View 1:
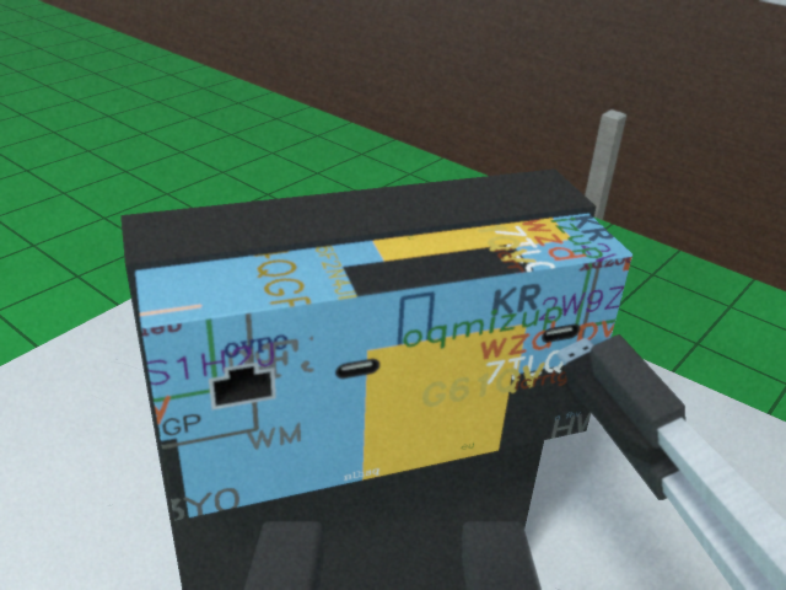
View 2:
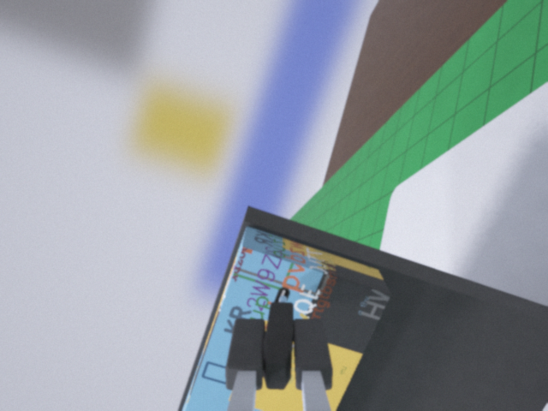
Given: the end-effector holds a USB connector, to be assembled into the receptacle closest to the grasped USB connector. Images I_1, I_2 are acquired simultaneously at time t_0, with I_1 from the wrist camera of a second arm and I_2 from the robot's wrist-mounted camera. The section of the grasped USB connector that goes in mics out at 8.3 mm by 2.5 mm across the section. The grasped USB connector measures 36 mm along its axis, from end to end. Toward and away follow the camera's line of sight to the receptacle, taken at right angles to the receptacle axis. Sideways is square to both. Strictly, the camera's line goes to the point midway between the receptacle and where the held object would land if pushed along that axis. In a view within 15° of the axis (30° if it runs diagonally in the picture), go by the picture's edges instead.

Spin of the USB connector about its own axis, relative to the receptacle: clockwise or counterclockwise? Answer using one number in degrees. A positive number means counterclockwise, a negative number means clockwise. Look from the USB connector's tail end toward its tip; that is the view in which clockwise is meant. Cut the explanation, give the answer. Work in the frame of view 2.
19
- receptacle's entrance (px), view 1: (560, 333)
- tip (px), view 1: (572, 347)
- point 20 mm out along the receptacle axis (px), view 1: (605, 387)
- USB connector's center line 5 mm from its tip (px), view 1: (583, 359)
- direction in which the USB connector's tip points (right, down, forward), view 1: [-0.32, -0.50, 0.81]
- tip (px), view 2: (283, 306)
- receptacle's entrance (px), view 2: (281, 299)
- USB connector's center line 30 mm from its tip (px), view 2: (277, 362)
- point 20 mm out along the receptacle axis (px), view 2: (281, 332)
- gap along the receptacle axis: 5.0 mm
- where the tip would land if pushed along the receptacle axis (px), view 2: (283, 299)
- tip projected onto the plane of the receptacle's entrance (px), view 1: (561, 334)
